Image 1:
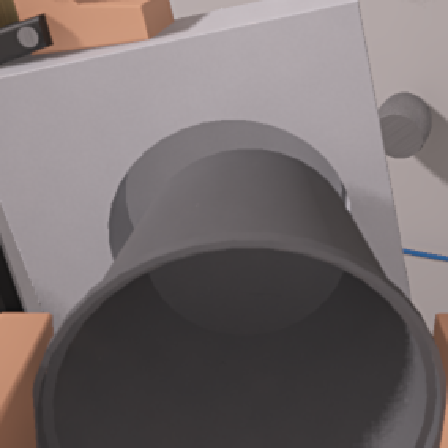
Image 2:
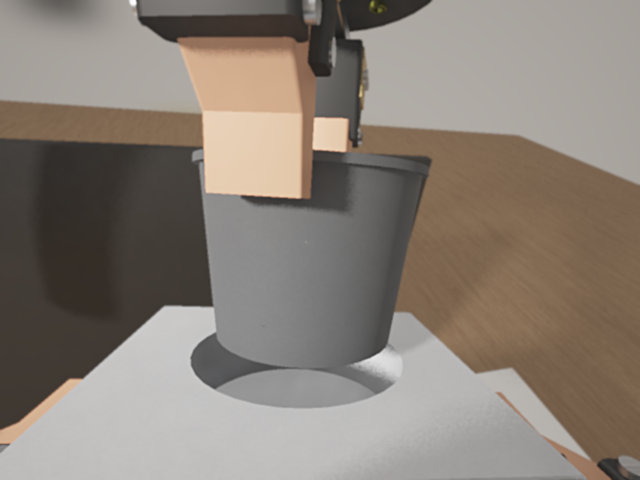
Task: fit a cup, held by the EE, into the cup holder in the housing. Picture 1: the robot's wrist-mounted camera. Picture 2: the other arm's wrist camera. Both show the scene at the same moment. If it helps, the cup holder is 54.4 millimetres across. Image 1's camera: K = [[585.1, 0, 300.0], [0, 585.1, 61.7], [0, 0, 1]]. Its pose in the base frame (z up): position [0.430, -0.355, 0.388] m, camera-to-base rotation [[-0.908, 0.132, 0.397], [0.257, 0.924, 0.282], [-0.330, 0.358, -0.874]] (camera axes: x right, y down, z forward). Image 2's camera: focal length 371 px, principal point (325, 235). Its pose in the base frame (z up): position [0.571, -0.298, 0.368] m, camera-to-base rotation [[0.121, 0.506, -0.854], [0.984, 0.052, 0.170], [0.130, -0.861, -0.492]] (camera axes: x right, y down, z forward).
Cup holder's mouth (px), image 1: (232, 233)
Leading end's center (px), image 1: (248, 246)
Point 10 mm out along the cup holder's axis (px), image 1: (230, 260)
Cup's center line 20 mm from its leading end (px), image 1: (246, 307)
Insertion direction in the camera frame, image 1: [-0.07, -0.26, 0.96]
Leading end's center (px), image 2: (303, 330)
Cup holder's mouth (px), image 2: (298, 351)
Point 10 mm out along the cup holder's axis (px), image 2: (300, 314)
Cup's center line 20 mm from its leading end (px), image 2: (307, 258)
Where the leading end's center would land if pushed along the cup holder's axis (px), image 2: (302, 346)
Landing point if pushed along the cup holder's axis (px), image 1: (248, 235)
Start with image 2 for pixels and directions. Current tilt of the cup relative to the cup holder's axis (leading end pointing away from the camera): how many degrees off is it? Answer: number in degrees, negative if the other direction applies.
0
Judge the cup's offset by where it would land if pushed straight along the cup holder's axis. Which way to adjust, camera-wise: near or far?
Near.
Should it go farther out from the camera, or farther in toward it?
Farther in toward the camera, 3 mm.
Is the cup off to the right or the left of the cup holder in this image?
The right
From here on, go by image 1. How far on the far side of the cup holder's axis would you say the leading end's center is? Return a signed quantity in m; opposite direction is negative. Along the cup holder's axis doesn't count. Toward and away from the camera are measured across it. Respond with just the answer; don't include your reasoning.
0.000
